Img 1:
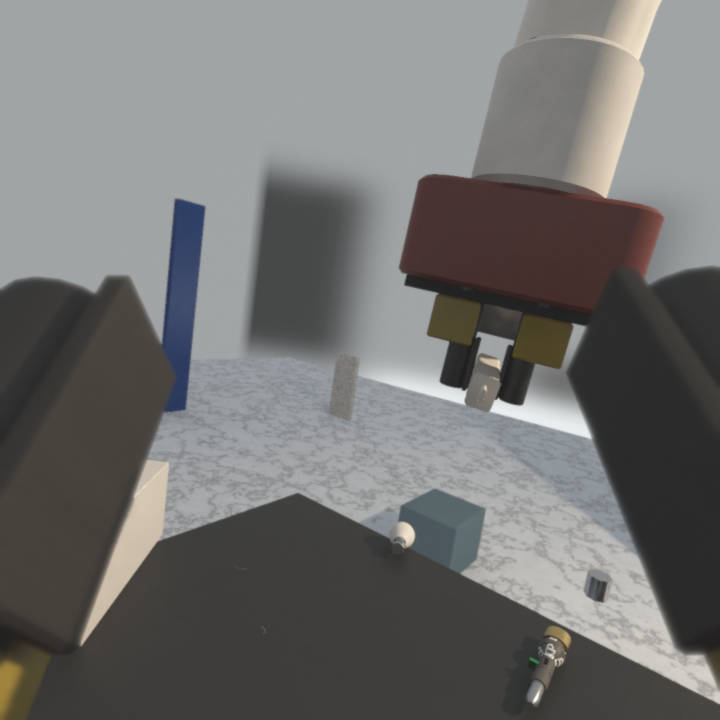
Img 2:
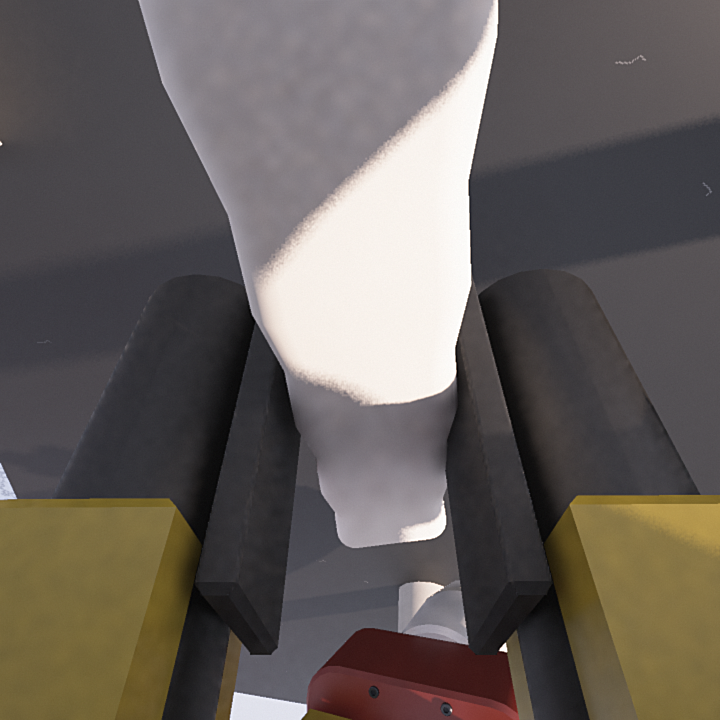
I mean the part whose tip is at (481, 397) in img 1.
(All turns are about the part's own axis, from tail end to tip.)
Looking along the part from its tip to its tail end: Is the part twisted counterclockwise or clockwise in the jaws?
clockwise
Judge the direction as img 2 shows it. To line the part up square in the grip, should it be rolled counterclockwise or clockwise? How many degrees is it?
clockwise, 5.4°
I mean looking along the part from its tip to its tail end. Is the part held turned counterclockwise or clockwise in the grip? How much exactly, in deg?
clockwise, 5.4°
